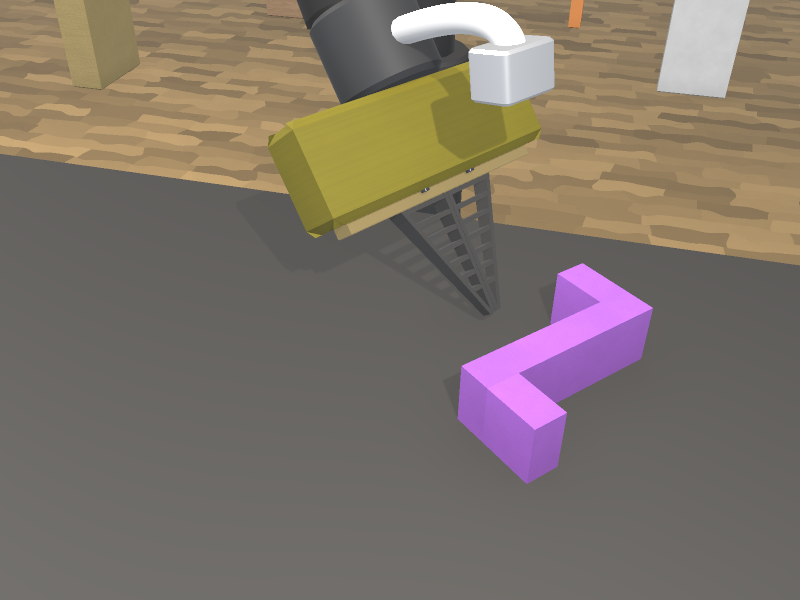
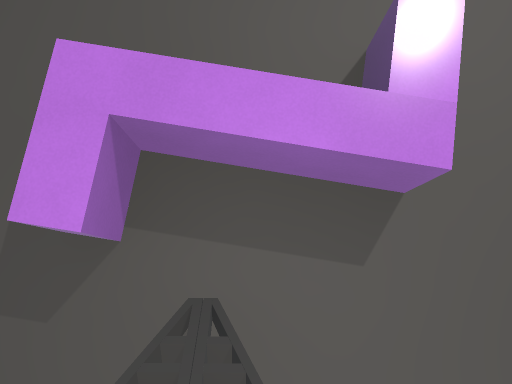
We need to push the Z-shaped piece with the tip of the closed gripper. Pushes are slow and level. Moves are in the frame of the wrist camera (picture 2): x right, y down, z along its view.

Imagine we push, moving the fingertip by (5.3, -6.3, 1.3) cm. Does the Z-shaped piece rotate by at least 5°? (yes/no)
yes

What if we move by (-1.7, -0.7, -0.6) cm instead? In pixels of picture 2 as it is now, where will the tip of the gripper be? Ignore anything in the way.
(138, 287)

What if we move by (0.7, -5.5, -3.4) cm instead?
(214, 89)

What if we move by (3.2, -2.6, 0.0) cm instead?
(312, 216)

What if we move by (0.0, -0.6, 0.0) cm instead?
(203, 287)
